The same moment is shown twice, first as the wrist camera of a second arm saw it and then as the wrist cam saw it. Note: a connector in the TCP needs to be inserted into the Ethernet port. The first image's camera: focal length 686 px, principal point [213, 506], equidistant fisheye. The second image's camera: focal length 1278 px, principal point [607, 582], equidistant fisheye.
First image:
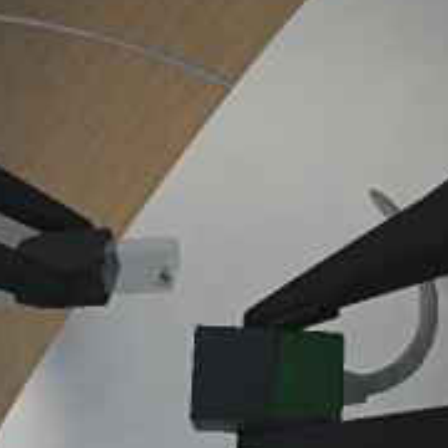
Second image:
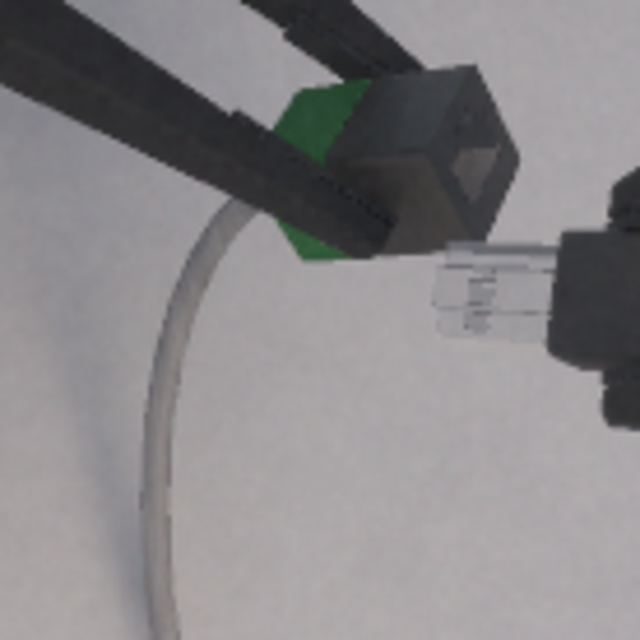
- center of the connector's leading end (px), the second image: [451, 294]
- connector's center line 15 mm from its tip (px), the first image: [109, 266]
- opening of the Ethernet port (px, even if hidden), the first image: [195, 380]
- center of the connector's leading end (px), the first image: [174, 264]
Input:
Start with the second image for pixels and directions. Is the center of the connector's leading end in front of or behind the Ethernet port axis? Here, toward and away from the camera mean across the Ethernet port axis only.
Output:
in front
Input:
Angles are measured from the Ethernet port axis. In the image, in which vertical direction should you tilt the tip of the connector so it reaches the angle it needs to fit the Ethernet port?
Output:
Down
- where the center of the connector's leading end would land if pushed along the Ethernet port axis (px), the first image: [202, 264]
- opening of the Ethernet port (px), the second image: [476, 156]
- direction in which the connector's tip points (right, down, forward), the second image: [-0.95, -0.13, 0.29]
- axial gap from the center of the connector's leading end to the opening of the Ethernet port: 6.0 mm
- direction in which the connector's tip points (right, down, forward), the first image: [0.99, 0.05, -0.16]
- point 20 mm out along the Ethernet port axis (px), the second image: [614, 145]
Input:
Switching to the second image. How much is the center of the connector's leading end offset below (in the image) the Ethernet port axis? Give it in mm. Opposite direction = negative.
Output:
17.3
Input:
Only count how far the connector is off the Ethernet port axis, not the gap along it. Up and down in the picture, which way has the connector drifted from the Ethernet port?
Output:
Down
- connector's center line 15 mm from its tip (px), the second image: [569, 300]
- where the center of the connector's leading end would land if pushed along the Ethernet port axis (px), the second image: [409, 296]
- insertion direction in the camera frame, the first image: [1.00, 0.05, -0.04]
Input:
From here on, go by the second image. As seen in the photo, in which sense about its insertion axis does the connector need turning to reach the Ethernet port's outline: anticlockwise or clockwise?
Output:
clockwise
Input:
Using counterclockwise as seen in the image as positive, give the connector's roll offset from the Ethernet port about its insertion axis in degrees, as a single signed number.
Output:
31
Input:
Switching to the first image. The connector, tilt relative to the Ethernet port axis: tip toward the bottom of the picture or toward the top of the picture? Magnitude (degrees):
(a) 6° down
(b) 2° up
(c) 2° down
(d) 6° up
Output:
b
